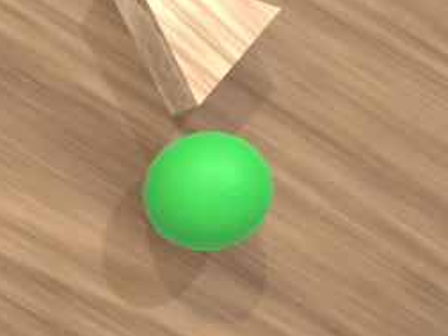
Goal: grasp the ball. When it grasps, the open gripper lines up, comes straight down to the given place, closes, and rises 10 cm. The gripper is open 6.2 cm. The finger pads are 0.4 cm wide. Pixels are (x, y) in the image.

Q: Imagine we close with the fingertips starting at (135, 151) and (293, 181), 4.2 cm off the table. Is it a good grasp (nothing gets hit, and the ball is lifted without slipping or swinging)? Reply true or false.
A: false
